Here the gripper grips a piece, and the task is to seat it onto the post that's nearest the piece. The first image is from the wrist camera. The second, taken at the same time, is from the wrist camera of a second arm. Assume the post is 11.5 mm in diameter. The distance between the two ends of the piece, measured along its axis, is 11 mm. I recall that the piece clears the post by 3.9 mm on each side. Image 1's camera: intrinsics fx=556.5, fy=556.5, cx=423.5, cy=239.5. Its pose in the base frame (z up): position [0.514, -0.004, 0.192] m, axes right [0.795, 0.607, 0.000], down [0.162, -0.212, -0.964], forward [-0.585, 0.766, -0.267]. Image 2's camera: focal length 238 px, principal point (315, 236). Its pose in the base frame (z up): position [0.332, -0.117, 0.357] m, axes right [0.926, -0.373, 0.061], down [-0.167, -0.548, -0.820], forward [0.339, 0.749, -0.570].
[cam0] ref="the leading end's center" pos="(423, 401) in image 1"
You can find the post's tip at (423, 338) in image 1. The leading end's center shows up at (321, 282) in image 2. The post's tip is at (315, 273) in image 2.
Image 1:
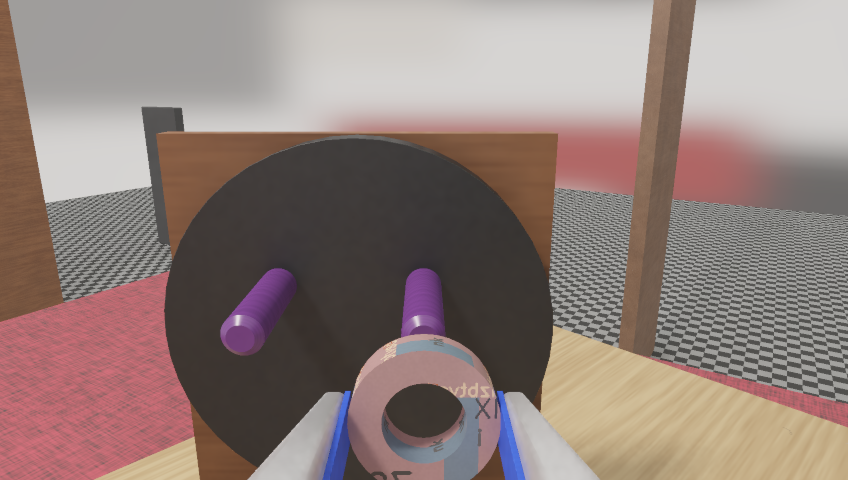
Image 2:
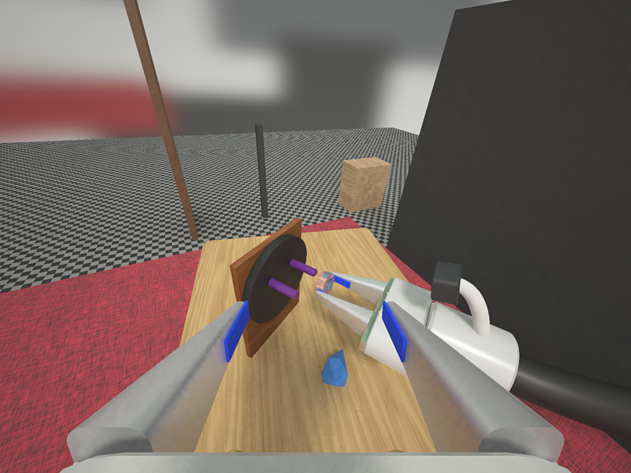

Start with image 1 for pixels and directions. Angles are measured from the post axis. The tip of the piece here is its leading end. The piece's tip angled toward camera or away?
away
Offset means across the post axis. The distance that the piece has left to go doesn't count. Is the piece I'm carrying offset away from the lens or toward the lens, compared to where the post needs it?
It's offset away from the lens.
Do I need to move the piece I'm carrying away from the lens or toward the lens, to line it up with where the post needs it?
I need to move it toward the lens.
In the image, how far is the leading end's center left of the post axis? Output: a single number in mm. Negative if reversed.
-0.1
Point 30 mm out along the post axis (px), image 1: (423, 403)
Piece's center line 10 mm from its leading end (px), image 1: (424, 421)
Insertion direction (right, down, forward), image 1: [0.00, -0.27, 0.96]
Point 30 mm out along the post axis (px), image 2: (335, 282)
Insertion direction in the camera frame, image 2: [-0.86, -0.33, 0.39]
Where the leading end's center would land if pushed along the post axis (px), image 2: (315, 279)
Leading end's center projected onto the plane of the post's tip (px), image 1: (423, 381)
